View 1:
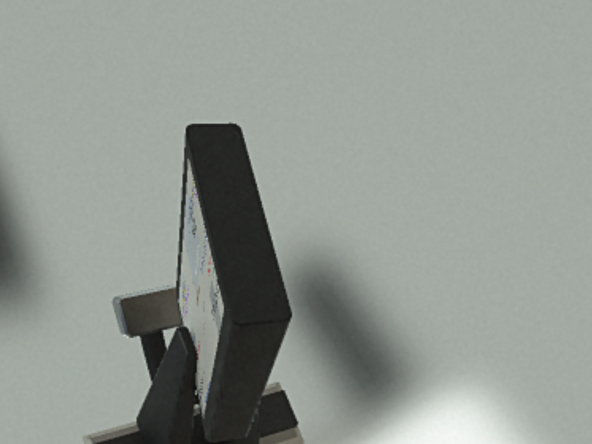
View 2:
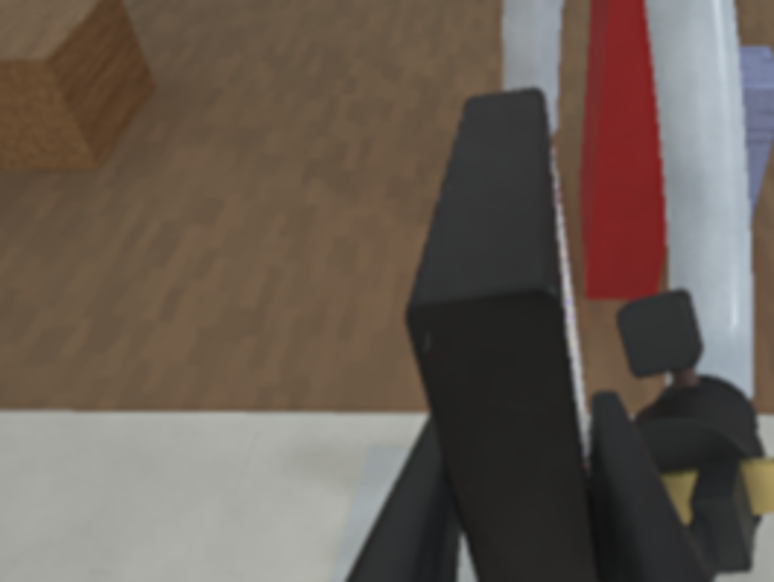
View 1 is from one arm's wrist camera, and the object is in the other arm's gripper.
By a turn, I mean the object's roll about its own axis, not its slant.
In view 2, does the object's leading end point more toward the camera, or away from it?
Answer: Away

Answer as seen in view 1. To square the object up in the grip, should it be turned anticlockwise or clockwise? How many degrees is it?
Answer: 8° anticlockwise

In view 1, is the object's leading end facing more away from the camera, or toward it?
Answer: Toward

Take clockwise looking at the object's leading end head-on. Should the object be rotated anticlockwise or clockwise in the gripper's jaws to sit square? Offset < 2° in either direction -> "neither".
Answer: Anticlockwise
